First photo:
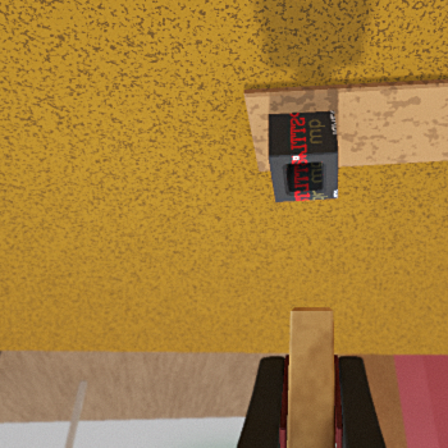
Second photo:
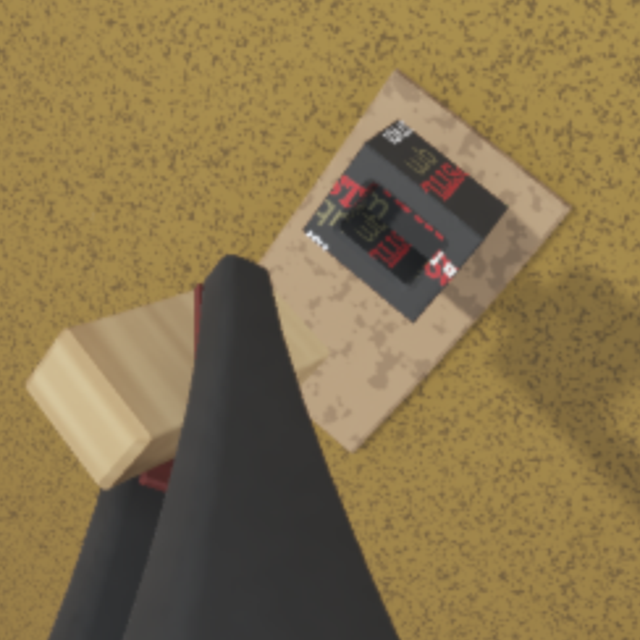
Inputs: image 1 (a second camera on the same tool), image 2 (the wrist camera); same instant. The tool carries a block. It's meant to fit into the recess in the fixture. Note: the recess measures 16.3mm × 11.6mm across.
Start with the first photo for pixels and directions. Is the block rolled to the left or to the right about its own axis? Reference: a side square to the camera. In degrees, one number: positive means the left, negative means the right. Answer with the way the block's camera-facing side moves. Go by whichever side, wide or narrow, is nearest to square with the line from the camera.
0.0

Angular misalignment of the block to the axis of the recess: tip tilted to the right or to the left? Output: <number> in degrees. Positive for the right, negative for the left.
3.4

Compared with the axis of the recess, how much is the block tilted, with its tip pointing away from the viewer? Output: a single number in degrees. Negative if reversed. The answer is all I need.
-10.8

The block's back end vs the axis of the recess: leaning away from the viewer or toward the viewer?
away

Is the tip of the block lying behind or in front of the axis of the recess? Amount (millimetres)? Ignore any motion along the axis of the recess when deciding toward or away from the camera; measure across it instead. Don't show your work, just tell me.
behind, 0.9 mm

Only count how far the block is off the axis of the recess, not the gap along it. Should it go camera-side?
Yes.

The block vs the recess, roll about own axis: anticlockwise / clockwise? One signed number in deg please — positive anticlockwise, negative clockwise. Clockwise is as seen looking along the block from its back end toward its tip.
-1.3
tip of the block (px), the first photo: (312, 311)
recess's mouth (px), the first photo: (305, 179)
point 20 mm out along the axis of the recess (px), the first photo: (308, 236)
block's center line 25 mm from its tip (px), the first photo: (311, 421)
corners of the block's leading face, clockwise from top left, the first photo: (293, 307), (330, 307), (328, 315), (295, 315)
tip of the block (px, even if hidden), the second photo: (274, 334)
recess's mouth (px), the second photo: (389, 236)
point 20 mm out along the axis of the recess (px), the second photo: (343, 279)
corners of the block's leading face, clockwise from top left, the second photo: (259, 275), (327, 350), (288, 392), (225, 318)
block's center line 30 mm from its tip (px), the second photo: (125, 395)
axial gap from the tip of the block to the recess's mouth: 41.7 mm
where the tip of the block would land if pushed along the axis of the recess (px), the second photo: (385, 232)
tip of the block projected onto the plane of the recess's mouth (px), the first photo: (305, 181)
